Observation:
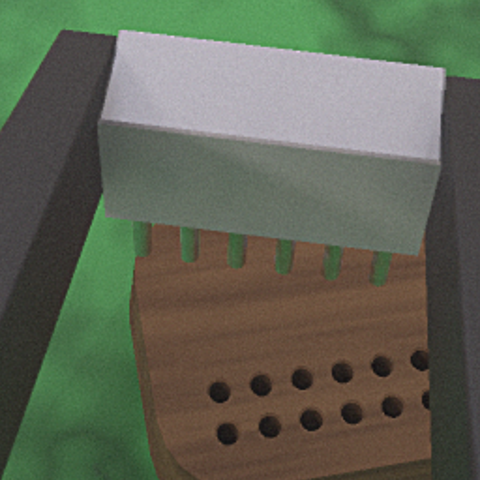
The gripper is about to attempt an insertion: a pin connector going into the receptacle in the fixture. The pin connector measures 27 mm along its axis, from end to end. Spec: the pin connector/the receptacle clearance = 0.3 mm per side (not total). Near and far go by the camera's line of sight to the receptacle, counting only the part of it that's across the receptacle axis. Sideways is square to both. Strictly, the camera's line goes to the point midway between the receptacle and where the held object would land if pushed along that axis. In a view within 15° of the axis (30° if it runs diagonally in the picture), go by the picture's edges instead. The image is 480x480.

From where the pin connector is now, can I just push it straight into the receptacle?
No. Swing the pin connector's top 6 degrees right and 3 degrees closer to the camera, pivoting on its lower end. Twist it 19 degrees counterclockwise, as seen from its top. Move the pin connector 13.2 mm right and 3.9 mm closer to the camera. Then push it straight in.
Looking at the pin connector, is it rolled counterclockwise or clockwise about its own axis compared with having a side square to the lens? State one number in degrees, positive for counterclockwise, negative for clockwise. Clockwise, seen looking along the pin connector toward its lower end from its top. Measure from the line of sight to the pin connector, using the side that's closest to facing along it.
-2
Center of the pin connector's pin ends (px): (262,243)
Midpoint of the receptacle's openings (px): (327,395)
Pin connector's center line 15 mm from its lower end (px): (269,166)
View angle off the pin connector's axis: 31 degrees
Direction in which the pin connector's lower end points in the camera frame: [-0.05, 0.63, 0.77]
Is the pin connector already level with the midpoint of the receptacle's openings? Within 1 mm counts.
No
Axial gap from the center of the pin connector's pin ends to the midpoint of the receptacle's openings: 22.9 mm
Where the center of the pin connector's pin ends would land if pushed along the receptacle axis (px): (237,324)
